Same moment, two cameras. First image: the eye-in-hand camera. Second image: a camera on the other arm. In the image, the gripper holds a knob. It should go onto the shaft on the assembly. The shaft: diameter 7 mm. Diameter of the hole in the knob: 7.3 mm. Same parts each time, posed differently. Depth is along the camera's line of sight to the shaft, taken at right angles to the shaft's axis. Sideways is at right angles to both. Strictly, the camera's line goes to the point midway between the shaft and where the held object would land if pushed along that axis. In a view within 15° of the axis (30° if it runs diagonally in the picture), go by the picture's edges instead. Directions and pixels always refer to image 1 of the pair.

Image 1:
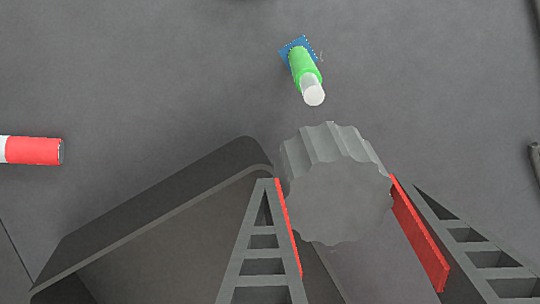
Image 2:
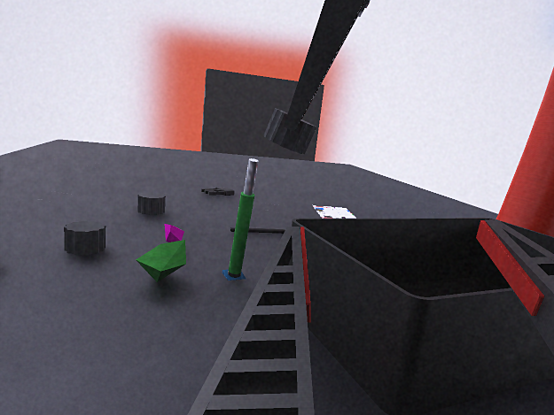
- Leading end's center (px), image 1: [322, 165]

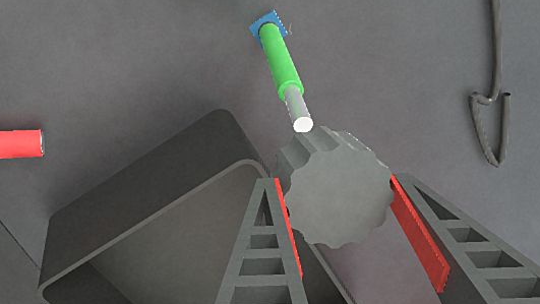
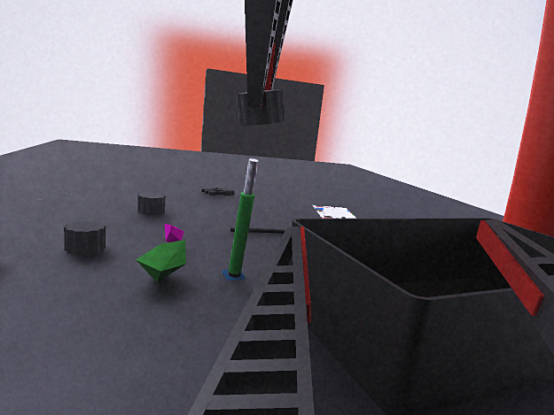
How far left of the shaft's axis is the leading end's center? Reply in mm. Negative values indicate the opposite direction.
0.7
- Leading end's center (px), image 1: [319, 173]

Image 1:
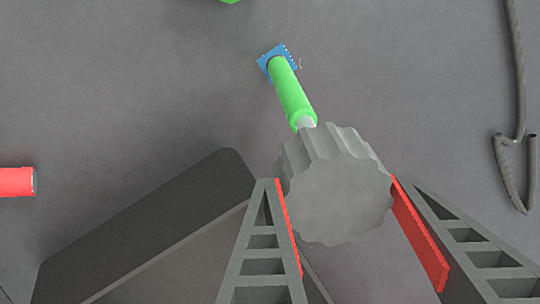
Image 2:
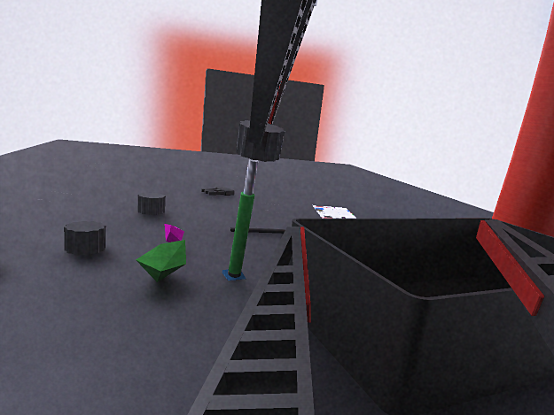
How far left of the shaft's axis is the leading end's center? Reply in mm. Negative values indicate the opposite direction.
0.7
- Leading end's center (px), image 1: [321, 167]

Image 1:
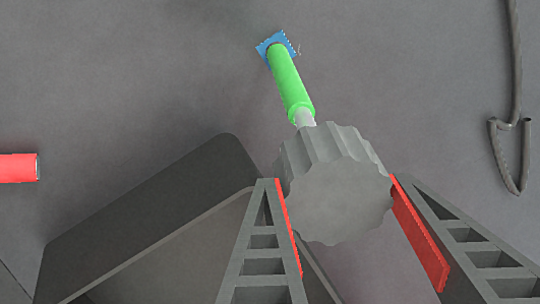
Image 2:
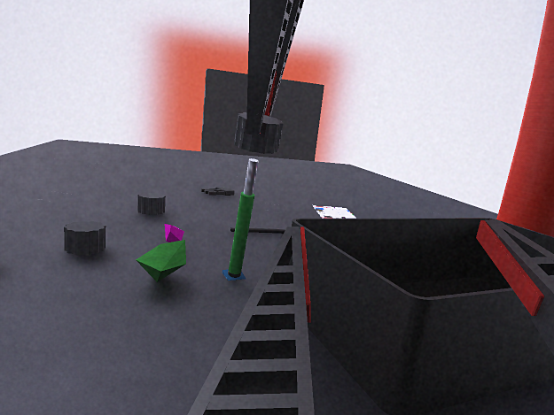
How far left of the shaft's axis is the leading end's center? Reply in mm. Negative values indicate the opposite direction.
0.0
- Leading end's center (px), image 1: [322, 165]

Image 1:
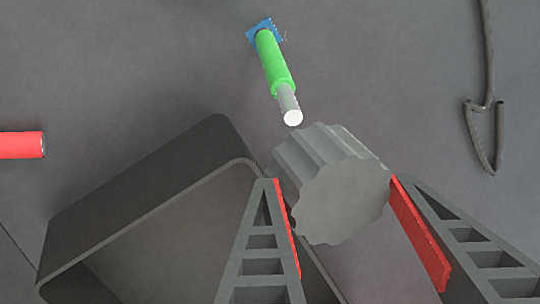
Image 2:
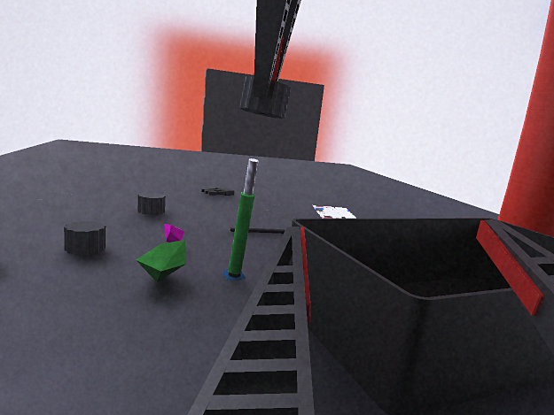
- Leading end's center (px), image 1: [311, 166]
